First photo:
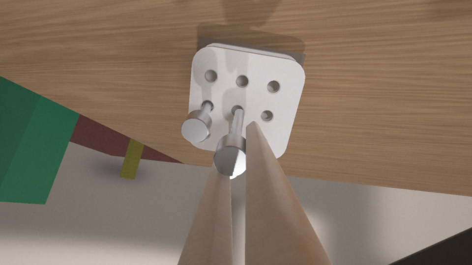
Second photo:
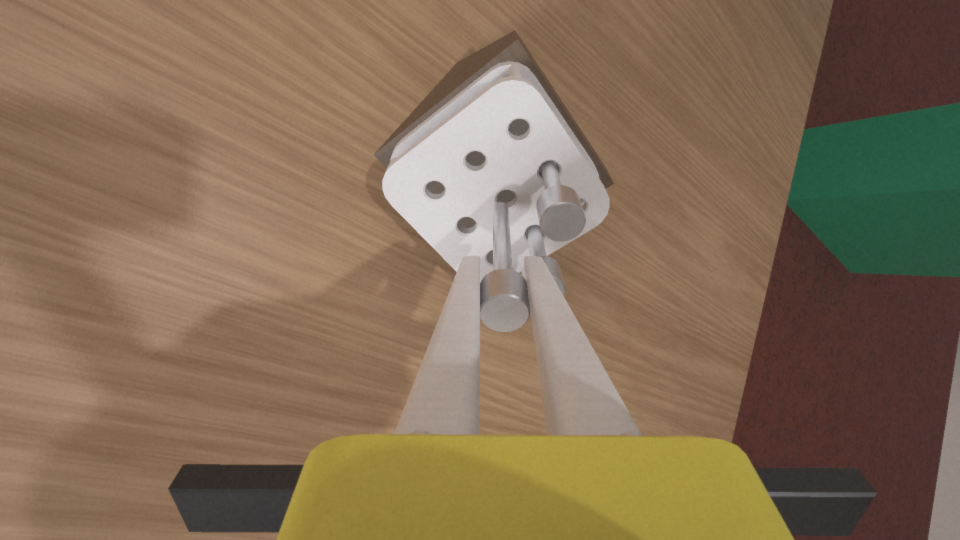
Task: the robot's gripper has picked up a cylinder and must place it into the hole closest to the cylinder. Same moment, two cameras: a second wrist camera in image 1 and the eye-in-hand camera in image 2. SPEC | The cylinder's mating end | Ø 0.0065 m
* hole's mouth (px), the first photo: (237, 111)
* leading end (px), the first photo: (239, 113)
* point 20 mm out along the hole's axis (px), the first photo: (235, 122)
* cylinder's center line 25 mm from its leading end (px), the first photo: (237, 127)
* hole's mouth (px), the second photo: (506, 199)
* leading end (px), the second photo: (500, 208)
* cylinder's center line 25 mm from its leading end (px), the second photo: (501, 243)
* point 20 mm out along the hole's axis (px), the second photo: (508, 223)
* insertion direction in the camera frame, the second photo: [0.00, -0.59, 0.81]
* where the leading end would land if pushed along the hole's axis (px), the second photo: (500, 199)
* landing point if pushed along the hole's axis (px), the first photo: (240, 109)
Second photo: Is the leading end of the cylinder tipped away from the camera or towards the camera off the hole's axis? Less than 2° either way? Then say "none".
none
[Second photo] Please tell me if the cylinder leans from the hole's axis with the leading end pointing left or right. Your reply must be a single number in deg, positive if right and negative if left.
1
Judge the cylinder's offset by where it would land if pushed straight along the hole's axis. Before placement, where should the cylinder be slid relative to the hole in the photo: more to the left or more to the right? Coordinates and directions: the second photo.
It should be slid more to the right.
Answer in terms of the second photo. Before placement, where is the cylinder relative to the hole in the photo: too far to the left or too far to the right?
It's too far to the left.
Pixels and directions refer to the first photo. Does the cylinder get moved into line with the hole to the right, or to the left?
left
